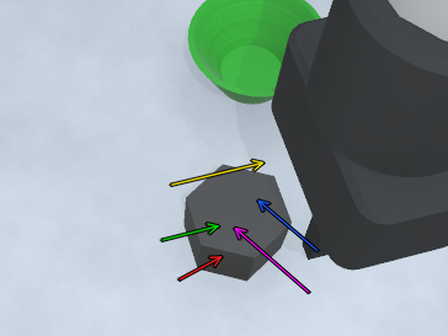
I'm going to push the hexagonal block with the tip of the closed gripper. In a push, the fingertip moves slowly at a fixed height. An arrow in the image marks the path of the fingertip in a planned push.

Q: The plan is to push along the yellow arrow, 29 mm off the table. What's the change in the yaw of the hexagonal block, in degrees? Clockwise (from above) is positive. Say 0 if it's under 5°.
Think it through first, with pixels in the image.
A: The push goes from (171, 184) to (262, 163).
In the image, it goes mostly right.
The center of mass is at (235, 223). Projected to the push's height, it's at (237, 215).
The push's line passes above the center of mass.
Pushing right, above the center of mass, turns it clockwise.
Answer: 22
